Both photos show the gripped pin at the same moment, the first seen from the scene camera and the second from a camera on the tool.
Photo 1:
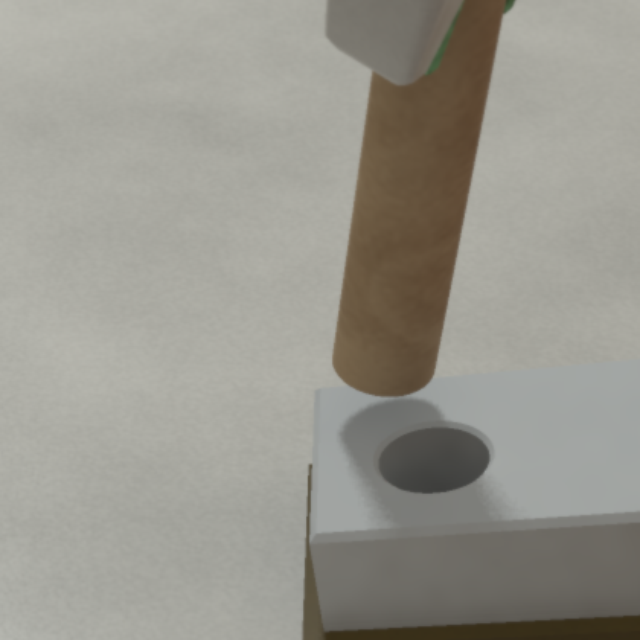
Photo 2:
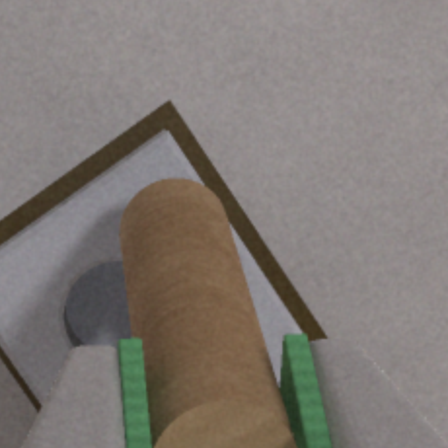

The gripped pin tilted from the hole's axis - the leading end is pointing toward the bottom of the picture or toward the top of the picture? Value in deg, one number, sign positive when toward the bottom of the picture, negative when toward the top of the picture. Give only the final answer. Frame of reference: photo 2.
-14
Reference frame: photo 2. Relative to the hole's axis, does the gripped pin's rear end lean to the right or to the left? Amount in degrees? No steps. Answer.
right, 2 deg
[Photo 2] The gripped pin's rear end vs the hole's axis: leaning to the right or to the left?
right
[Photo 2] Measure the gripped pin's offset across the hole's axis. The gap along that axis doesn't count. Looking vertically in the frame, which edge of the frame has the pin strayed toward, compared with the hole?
The top edge
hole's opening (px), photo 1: (433, 456)
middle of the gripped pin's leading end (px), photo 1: (383, 362)
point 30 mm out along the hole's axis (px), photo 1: (404, 213)
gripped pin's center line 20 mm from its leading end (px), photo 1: (407, 216)
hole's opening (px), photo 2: (117, 315)
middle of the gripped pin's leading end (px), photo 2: (173, 231)
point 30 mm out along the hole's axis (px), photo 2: (121, 354)
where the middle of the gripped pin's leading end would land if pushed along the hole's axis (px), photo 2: (171, 227)
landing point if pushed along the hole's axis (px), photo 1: (388, 405)
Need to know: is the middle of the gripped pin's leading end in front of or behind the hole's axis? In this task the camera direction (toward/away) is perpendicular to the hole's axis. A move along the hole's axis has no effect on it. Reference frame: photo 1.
behind
